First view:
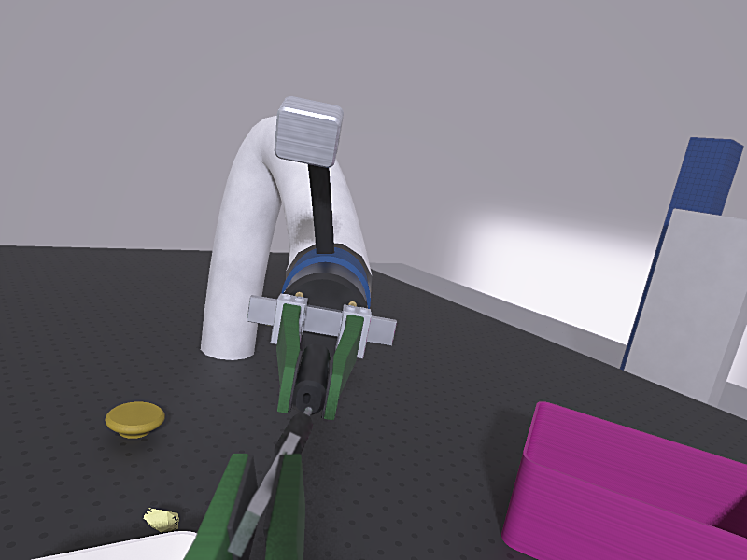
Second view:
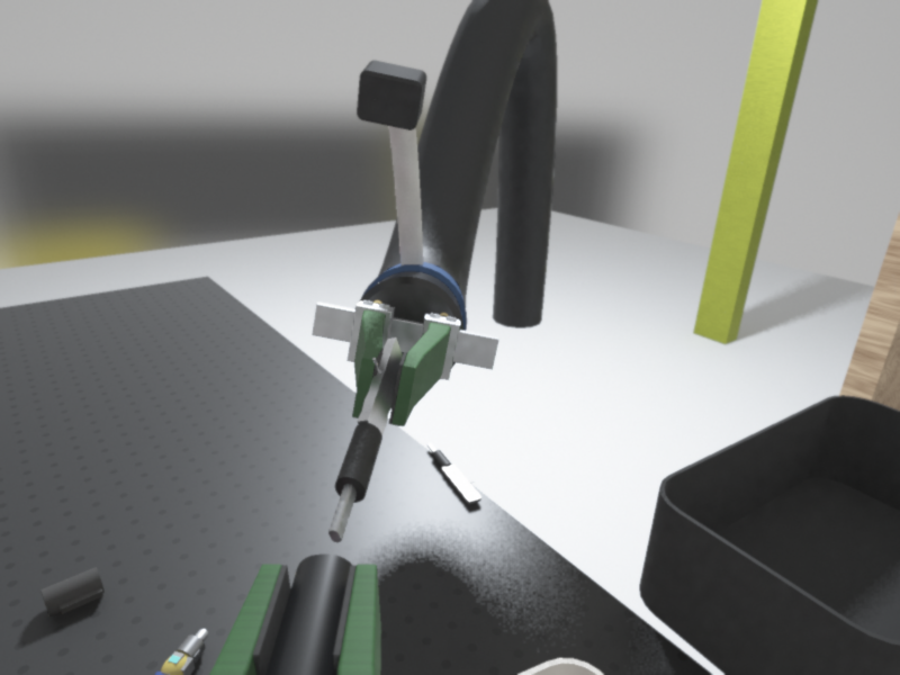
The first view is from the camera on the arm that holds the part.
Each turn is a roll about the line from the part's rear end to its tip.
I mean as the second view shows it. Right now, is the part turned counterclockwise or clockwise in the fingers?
counterclockwise

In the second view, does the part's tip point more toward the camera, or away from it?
toward
